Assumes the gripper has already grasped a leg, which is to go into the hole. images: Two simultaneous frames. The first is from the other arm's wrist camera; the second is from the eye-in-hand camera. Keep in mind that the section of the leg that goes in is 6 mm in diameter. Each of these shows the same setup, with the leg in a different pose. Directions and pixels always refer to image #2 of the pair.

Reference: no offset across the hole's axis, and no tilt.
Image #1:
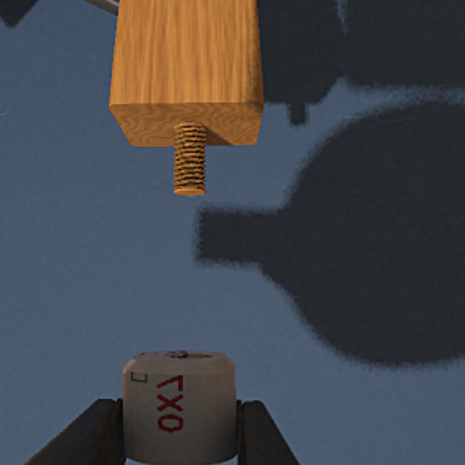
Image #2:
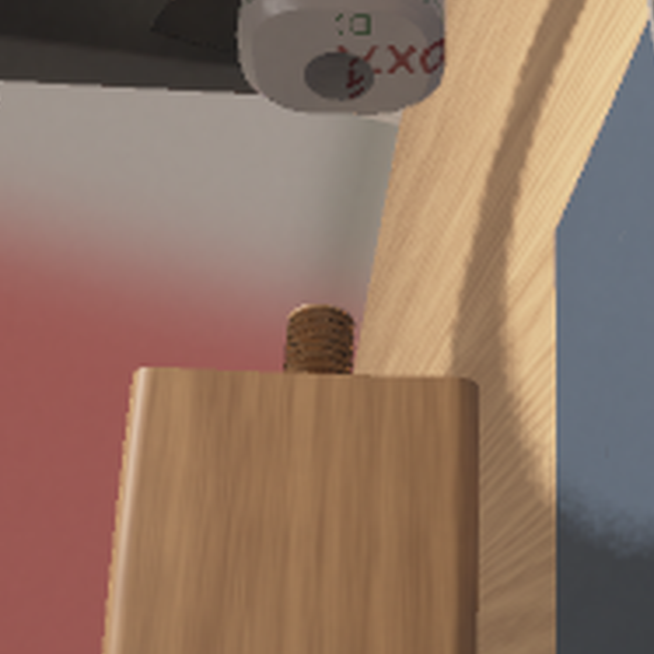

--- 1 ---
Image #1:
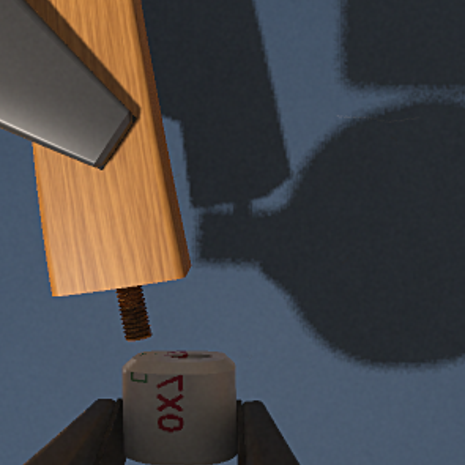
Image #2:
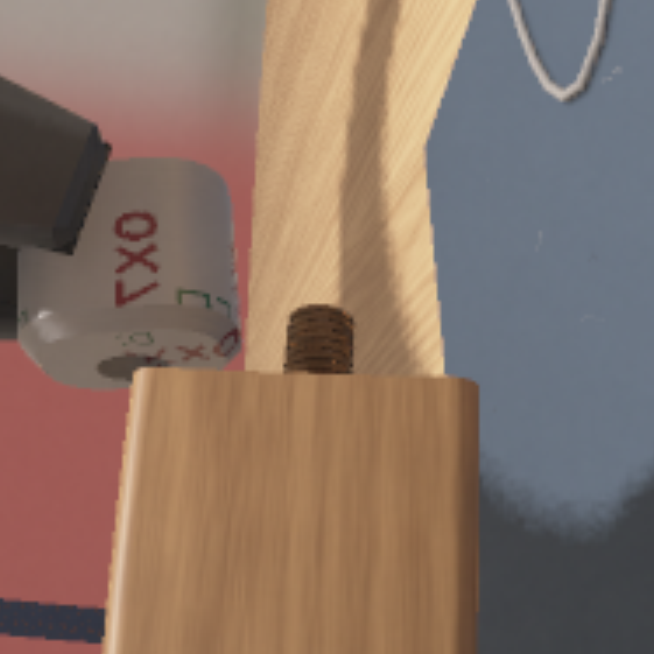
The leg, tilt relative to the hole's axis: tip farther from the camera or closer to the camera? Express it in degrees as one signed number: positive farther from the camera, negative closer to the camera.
9
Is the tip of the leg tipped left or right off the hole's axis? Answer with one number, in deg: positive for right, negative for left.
9

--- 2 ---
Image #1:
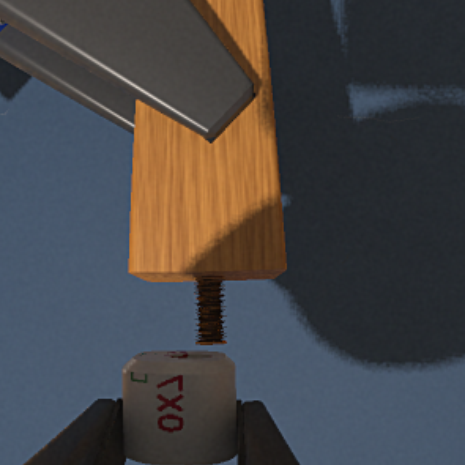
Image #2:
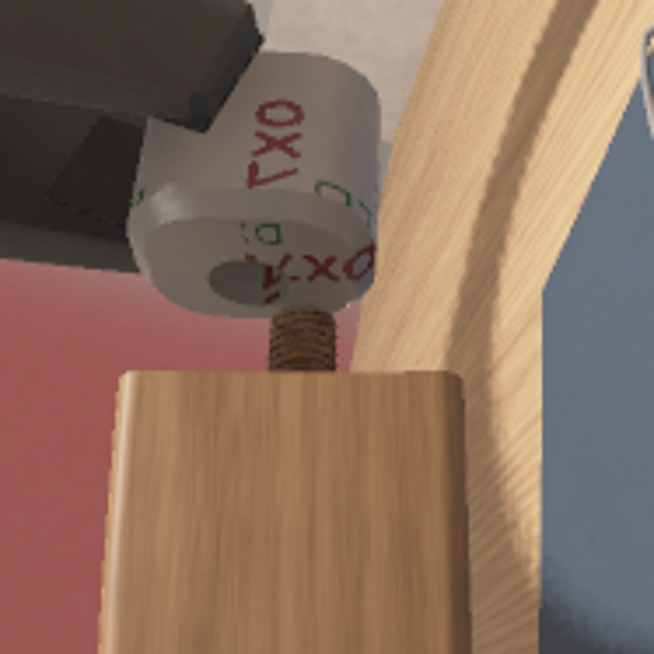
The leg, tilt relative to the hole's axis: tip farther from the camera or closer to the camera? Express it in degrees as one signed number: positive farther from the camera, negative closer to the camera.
1
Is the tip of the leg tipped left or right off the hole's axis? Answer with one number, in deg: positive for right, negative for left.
-2
